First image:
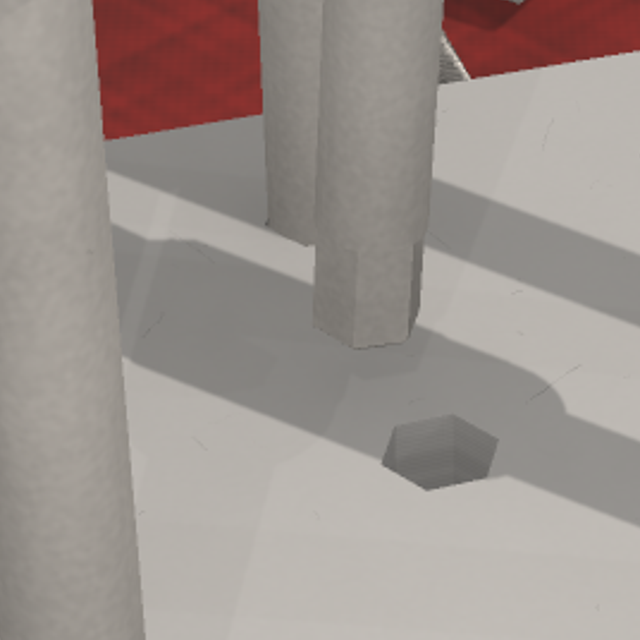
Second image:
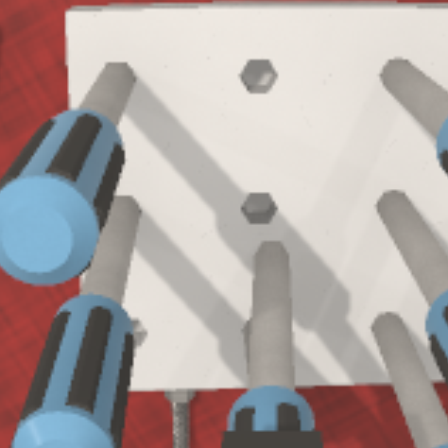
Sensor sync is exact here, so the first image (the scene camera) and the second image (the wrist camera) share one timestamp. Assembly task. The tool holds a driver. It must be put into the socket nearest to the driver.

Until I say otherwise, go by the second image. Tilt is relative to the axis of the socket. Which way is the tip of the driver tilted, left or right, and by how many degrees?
Right, 4 degrees
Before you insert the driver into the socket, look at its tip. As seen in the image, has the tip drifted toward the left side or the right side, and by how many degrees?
The right side, 4 degrees
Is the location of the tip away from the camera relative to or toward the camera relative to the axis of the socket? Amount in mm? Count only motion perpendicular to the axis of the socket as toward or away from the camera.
Away, 11.2 mm
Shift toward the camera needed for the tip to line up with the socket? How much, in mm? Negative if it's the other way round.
11.2
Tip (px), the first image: (365, 323)
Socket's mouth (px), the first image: (440, 451)
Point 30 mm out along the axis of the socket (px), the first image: (438, 141)
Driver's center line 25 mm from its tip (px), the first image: (380, 59)
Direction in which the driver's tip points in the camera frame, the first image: [-0.11, 0.82, 0.56]
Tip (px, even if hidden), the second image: (271, 254)
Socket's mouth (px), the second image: (259, 208)
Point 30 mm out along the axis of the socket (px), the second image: (266, 246)
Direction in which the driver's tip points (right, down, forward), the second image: [0.01, -0.37, 0.93]
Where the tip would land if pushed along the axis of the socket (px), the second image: (270, 246)
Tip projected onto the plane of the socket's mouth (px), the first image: (367, 380)
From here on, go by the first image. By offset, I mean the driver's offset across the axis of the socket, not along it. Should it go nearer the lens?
Yes
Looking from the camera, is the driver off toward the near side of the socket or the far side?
Far side
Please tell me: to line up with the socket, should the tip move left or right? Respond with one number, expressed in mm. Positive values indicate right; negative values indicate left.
5.9
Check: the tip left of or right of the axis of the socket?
Left
